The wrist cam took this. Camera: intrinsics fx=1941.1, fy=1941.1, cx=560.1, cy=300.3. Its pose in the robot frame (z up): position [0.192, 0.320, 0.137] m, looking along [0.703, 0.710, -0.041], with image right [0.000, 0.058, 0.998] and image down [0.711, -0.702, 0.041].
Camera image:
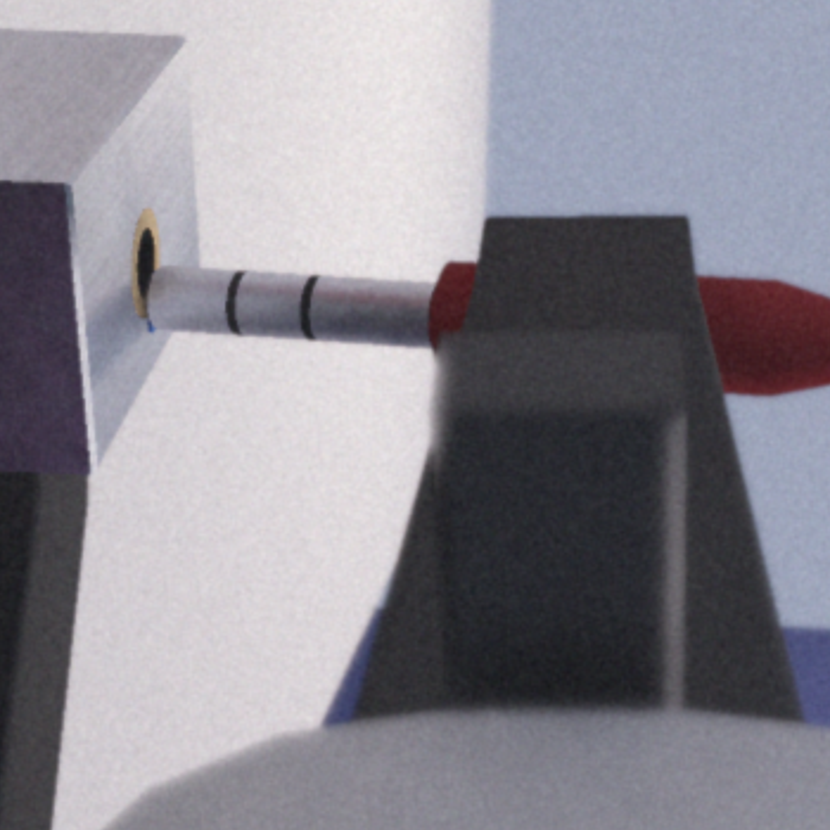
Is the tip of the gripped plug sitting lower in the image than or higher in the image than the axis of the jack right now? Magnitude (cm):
Lower, 0.3 cm

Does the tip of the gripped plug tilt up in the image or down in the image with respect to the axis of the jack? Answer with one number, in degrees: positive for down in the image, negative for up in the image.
-1

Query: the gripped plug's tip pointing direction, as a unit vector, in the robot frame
[0.14, 0.17, -0.98]

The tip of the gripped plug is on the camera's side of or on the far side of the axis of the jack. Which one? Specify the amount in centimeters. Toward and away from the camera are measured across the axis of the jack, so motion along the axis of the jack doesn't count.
Far side, 0.1 cm

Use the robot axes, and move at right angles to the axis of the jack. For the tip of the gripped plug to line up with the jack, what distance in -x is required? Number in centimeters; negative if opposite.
+0.3

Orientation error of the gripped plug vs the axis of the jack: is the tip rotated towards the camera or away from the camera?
Away

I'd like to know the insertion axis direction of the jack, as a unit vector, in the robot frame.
[0.00, 0.00, -1.00]
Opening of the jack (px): (145, 263)
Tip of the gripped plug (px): (154, 297)
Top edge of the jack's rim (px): (147, 227)
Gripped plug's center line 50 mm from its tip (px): (658, 330)
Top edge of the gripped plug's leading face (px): (155, 274)
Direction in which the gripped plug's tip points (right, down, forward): [-0.97, -0.06, 0.25]

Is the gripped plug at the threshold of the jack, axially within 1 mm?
Yes
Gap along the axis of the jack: 0.1 cm
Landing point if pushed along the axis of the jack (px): (147, 296)
